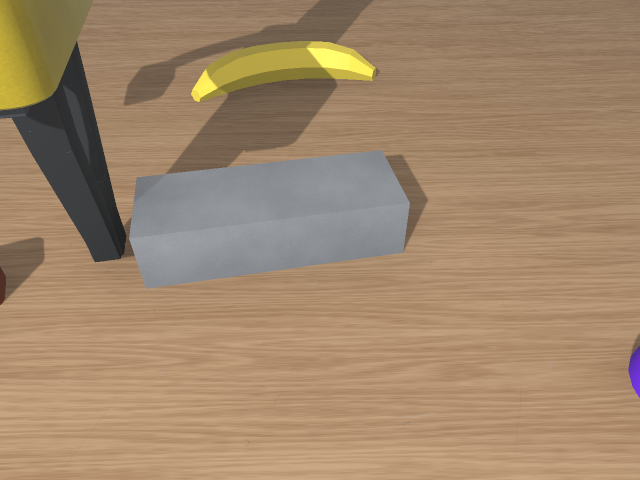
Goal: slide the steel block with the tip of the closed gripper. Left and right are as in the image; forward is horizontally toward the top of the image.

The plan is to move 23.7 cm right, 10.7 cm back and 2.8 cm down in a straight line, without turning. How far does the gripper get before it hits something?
About 1.3 cm
